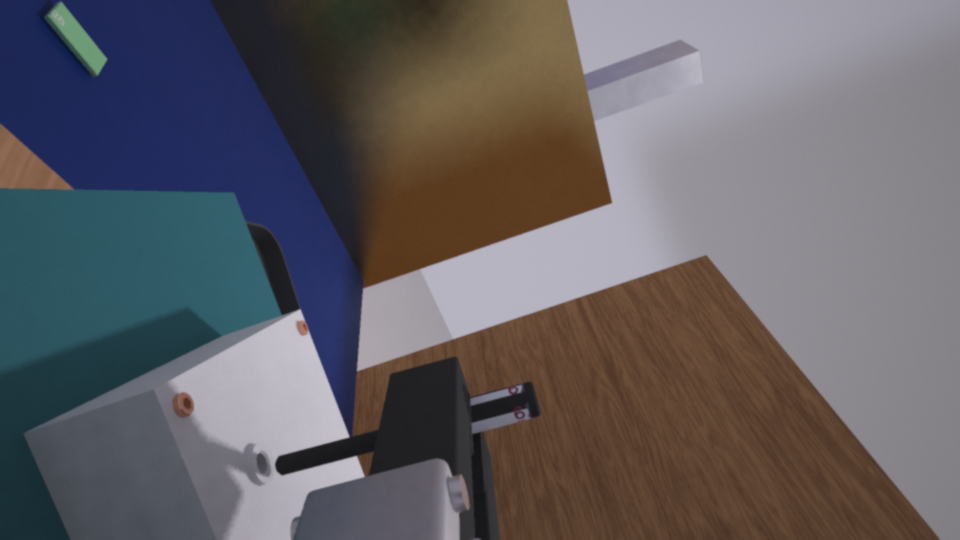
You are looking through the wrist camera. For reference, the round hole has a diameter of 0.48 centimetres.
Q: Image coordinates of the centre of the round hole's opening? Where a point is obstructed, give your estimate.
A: [263, 462]

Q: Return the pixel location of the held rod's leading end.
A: [278, 466]

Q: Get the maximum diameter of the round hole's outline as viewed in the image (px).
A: 21

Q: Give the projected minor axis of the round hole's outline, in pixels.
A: 11

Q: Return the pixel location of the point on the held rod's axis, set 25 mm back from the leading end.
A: [379, 439]

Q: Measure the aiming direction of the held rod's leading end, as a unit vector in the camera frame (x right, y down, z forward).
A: [-0.96, 0.27, 0.06]

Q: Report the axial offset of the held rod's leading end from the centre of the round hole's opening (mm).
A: 2.1

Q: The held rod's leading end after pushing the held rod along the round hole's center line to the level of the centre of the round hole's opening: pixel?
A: [269, 469]

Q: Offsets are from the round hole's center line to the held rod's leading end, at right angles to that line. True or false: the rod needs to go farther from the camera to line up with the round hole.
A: False

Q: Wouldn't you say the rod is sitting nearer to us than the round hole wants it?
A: No

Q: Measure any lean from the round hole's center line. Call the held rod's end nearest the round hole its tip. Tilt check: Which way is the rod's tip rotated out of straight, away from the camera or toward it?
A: The tip is rotated 2° toward the camera.

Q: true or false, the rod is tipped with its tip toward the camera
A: true

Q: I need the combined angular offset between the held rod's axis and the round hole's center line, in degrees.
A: 4
